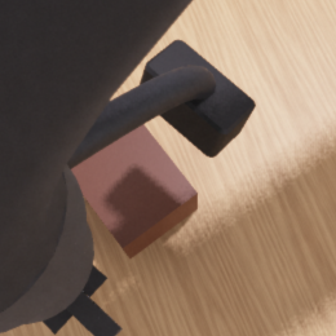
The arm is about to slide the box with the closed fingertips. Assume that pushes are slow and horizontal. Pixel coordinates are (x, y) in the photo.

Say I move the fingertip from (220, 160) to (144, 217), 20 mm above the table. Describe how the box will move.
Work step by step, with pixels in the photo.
In the photo, it goes mostly left.
The center of mass is at (132, 188).
The push's line passes below the center of mass.
Pushing left, below the center of mass, turns it clockwise.
Answer: It slides, and turns clockwise by about 30° (seen from above).
